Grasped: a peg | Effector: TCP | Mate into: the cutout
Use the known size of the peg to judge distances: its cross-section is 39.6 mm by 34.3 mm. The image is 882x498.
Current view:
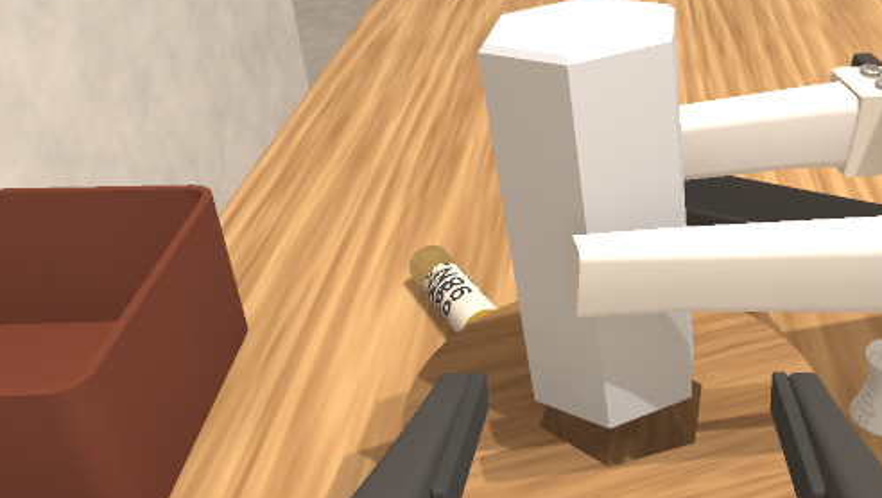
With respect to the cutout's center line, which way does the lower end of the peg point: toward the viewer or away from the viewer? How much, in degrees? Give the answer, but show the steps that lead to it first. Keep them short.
If it were straight, the peg would be seen about 51° from end-on
It's seen about 53° from end-on
Its back end leans 53 - 51 = 2° away from the viewer, so its lower end points toward the viewer
Answer: Toward, 2 degrees

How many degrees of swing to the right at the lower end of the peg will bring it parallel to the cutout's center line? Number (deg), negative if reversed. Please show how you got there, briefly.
Lower end at (616, 375)
50 mm back along its center line: (595, 174)
If it were straight, that would be at (616, 178)
The difference has a component of 21.2 px to the left
At about 5.04 px/mm, that's 21.2 / 5.04 = 4.2 mm
Its back end leans asin(4.2 / 50) = 5° that way, so its lower end points to the right
Answer: -5

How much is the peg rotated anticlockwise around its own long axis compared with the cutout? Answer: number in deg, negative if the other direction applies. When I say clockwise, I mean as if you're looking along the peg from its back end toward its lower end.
5
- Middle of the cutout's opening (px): (623, 405)
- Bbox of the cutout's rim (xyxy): [541, 354, 701, 464]
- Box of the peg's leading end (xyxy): [542, 331, 687, 425]
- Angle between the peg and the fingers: 98 degrees
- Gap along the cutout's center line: 7.1 mm
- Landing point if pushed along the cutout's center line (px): (616, 399)
